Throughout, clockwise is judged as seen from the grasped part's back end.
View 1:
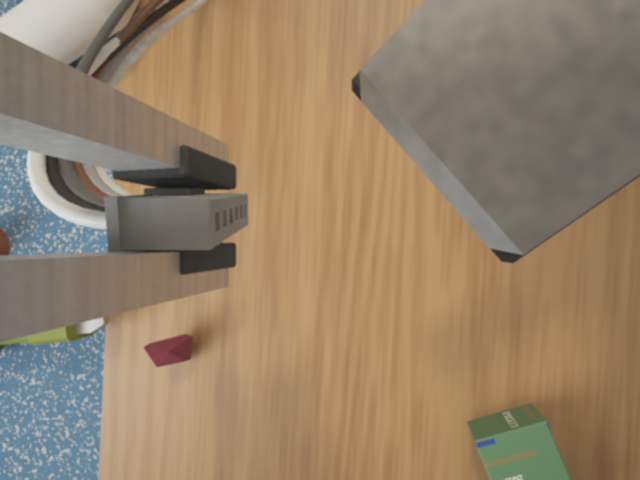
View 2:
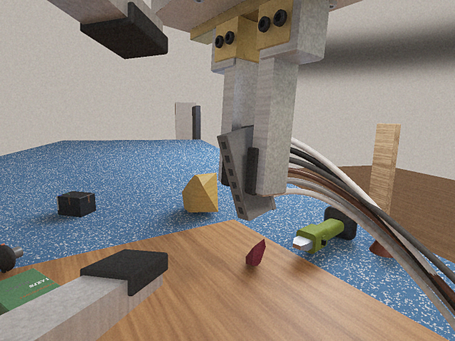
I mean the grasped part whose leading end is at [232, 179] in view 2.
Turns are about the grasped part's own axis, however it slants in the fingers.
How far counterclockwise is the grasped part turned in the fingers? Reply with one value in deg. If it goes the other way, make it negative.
-8
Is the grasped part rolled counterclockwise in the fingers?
No
